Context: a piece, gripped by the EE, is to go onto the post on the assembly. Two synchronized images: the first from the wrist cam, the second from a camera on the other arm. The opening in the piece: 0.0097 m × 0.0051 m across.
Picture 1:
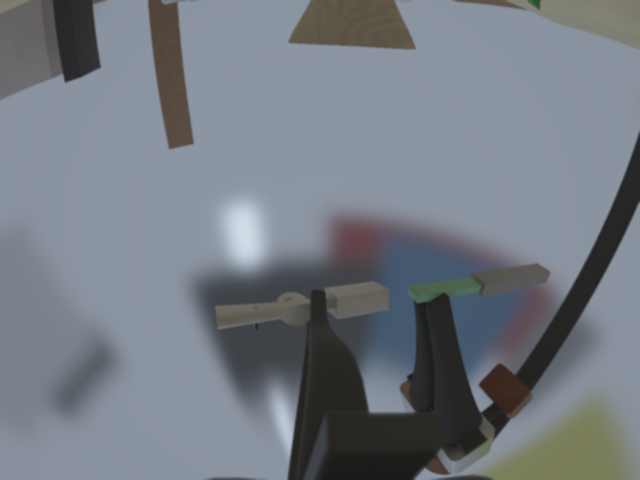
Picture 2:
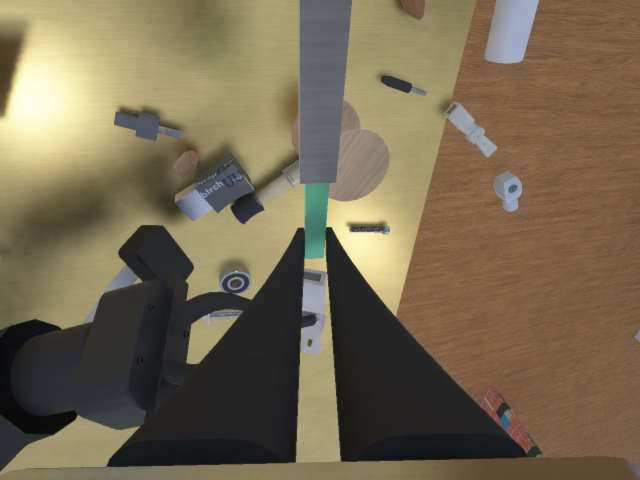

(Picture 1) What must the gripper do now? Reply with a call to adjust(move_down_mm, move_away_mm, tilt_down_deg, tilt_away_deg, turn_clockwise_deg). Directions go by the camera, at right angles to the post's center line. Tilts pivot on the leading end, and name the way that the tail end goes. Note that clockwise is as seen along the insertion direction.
adjust(1.5, 1.8, -3, -3, 17)

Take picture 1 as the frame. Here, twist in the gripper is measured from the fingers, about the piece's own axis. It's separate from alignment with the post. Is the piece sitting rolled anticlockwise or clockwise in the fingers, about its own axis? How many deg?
anticlockwise, 17 deg

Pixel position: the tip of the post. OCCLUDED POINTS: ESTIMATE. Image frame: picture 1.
[411, 294]

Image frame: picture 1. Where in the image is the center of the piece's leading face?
[381, 295]

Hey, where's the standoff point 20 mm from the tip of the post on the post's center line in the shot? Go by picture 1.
[377, 298]

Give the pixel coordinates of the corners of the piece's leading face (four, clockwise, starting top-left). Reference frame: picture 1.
[373, 280], [389, 289], [388, 310], [373, 300]

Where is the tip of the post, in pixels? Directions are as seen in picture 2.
[313, 256]

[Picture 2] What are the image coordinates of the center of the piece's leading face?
[311, 276]

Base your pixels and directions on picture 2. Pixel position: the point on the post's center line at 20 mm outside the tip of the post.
[312, 280]

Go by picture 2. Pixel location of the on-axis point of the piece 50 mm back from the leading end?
[311, 329]

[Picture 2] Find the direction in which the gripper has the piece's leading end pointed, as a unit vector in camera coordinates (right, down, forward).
[0.02, -0.71, -0.71]

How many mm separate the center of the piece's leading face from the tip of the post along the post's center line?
19 mm

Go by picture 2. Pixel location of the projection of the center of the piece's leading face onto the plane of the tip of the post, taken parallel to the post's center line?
[312, 252]

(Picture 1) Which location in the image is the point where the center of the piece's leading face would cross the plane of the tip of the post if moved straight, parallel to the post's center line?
[413, 291]

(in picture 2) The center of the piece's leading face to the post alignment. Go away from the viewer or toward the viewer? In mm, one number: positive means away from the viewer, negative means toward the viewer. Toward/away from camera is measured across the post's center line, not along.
-2
